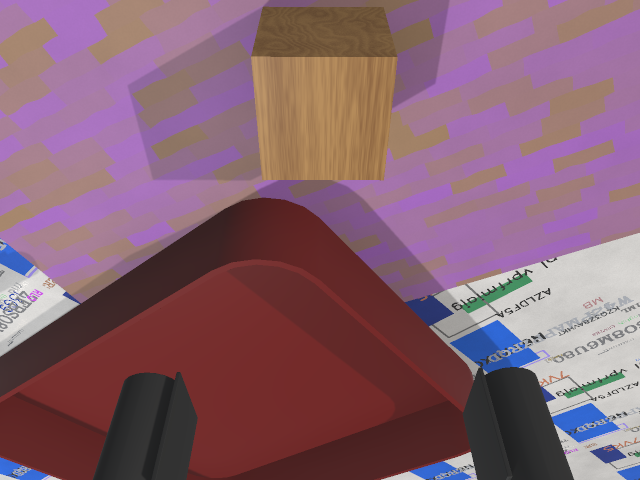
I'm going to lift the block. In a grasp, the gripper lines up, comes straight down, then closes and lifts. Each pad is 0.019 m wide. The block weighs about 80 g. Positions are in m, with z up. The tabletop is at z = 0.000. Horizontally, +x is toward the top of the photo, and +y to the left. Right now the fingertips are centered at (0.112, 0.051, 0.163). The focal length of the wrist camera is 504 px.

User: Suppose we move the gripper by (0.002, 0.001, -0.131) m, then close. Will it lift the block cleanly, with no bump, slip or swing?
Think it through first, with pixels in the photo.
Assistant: Open fingertips: (246, 100) and (396, 96)
Their height above the table: 0.032 m
Way in: clear.
The fingers overlap it by 0.019 m from their tips.
Width at the pads: 0.050 m
Once gripped, the pads press on it head-on.
Weight: about 80 g
Center of mass: (323, 93), 0.001 m horizontally from the middle of where it's gripped
The pads can hold that.
Answer: Yes
